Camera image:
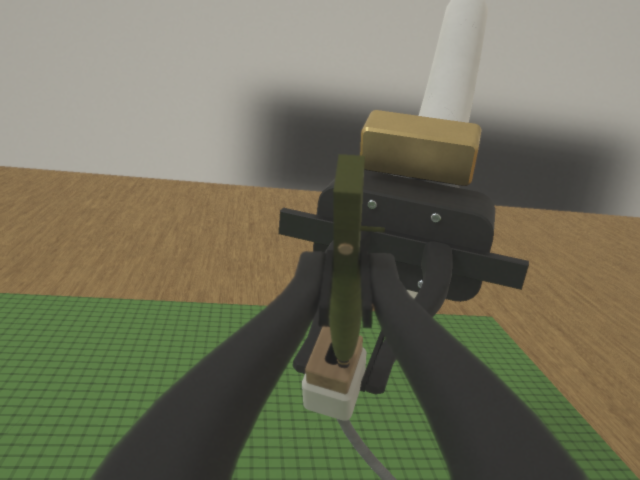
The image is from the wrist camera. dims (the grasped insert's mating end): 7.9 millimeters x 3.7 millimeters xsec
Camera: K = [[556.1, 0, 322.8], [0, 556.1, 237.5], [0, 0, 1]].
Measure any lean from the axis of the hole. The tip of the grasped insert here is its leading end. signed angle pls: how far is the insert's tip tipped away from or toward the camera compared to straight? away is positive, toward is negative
+4°
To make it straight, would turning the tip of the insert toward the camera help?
Yes
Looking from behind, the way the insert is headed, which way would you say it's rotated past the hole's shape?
Counterclockwise.
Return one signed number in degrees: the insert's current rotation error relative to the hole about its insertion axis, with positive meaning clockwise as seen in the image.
-12
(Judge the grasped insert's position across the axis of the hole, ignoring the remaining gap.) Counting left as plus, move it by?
3 mm
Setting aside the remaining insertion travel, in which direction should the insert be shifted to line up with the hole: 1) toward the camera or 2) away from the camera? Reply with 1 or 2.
2
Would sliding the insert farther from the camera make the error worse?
No
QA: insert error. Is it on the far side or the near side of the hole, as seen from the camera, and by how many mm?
Near side, 4 mm
